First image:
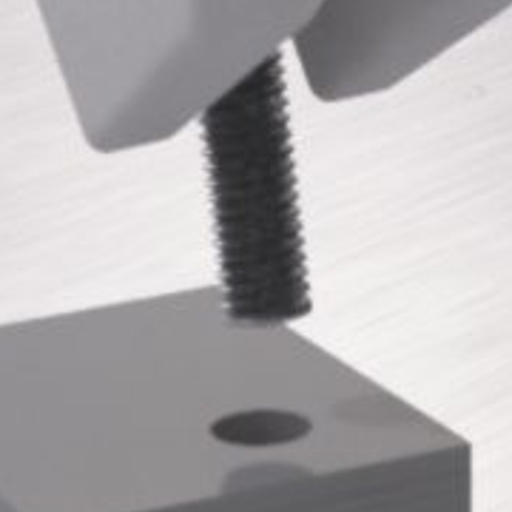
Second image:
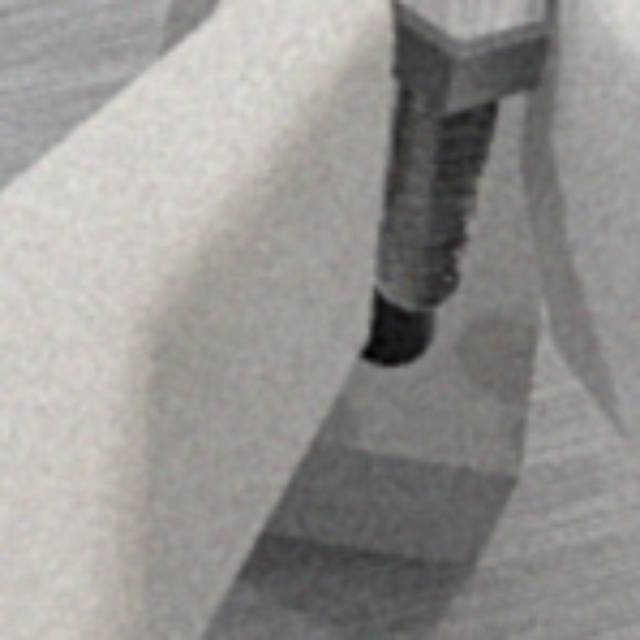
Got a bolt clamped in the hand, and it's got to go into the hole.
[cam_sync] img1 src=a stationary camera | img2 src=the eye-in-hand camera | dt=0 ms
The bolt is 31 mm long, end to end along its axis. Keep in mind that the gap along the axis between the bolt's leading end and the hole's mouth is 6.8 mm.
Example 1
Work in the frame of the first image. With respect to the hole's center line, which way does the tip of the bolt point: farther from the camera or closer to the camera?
closer
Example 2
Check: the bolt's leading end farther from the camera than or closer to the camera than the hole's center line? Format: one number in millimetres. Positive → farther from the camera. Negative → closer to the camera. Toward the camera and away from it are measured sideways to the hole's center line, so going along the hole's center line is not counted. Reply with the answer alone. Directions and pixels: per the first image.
1.3
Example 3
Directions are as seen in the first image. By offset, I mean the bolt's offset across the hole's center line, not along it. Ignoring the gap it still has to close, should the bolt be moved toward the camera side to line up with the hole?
Yes
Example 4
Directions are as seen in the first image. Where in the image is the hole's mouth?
(261, 427)
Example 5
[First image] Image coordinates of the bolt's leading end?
(267, 316)
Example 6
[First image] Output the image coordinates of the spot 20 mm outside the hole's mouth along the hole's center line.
(250, 116)
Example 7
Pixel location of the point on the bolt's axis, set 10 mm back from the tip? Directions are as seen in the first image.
(248, 157)
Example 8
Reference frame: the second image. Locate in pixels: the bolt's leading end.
(417, 271)
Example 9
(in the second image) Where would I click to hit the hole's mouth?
(388, 321)
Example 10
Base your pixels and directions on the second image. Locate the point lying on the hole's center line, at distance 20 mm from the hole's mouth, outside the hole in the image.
(418, 195)
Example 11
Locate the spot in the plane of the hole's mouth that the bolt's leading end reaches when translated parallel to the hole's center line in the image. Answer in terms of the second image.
(406, 311)
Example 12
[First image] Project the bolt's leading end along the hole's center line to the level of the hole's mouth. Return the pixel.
(270, 420)
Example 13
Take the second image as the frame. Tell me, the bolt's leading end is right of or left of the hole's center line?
right
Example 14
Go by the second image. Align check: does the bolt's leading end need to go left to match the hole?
yes
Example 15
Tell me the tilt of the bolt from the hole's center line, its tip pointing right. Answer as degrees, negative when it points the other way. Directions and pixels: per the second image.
2
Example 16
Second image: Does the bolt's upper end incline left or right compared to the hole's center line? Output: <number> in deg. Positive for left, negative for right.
2
